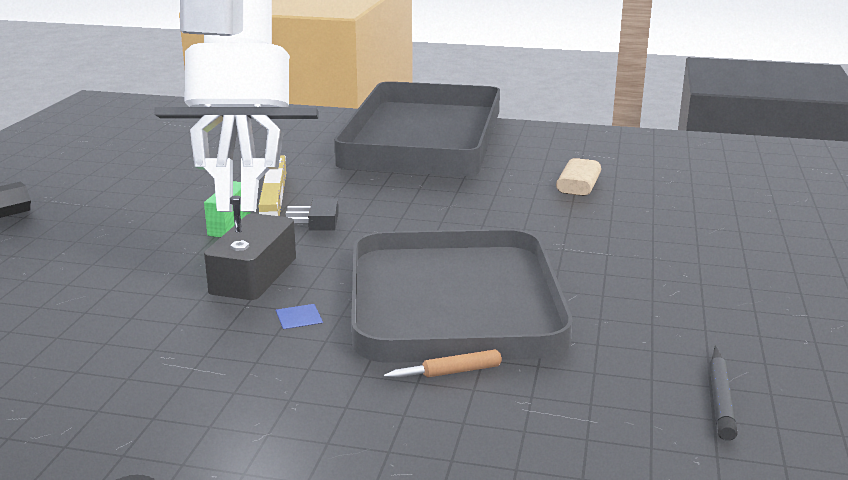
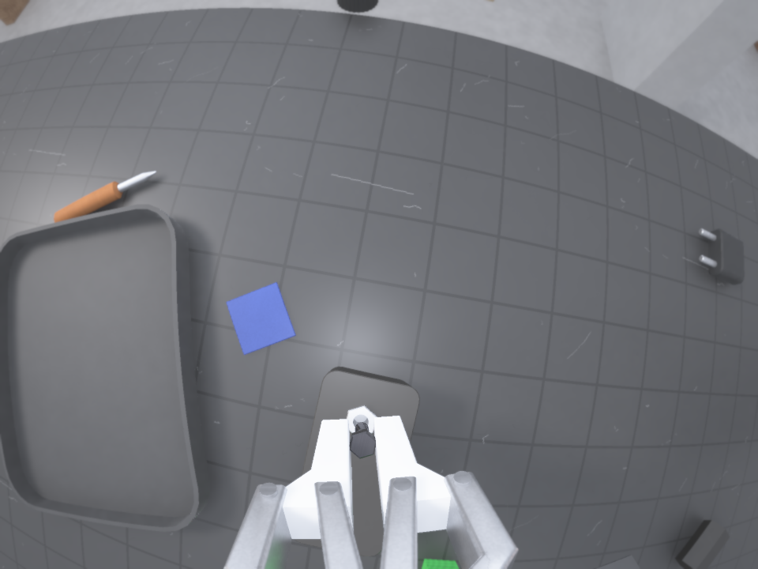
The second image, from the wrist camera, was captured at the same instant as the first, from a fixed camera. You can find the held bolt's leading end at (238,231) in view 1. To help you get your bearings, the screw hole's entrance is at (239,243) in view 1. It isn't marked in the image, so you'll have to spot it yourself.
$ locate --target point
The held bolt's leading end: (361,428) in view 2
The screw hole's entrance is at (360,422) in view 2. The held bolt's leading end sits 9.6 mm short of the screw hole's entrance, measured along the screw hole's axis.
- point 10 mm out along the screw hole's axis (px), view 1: (238,231)
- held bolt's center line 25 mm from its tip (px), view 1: (235,198)
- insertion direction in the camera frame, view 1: [0.00, 0.91, 0.42]
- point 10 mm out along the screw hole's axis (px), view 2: (361,427)
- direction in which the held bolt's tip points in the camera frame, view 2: [-0.05, 0.15, 0.99]
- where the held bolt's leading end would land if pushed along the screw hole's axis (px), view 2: (361,423)
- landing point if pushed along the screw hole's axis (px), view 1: (239,243)
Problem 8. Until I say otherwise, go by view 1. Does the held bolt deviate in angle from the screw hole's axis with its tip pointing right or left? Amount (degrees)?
0 degrees
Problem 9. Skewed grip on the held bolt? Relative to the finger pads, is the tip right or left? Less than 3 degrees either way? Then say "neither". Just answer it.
neither
